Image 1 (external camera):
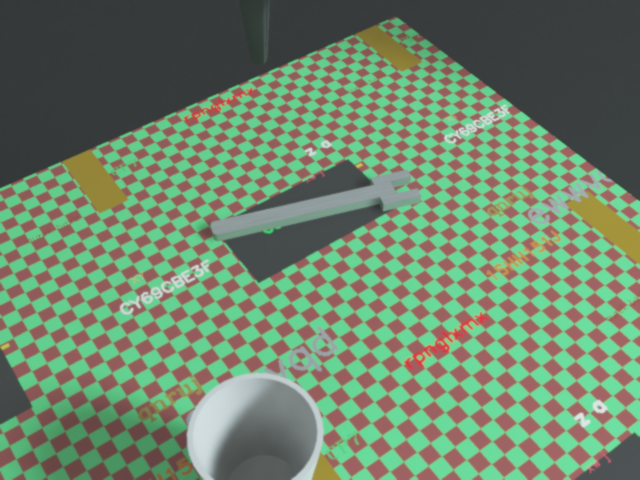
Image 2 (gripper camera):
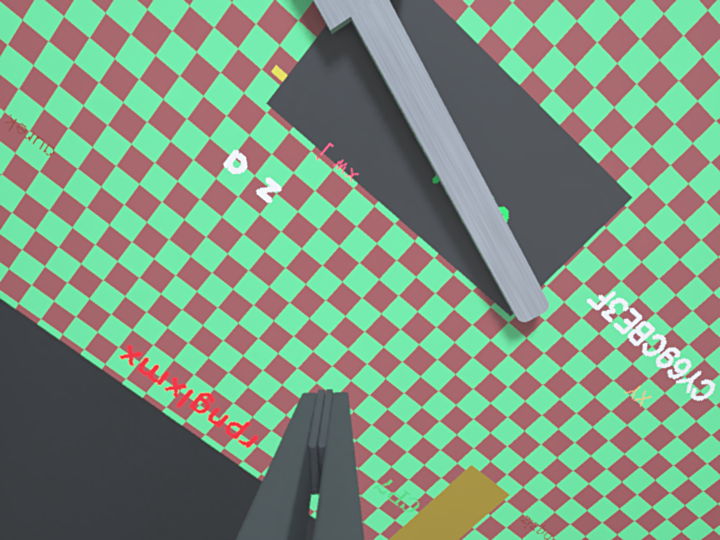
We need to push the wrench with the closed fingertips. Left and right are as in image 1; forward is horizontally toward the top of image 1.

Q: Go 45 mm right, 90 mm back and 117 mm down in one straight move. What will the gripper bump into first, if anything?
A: Nothing
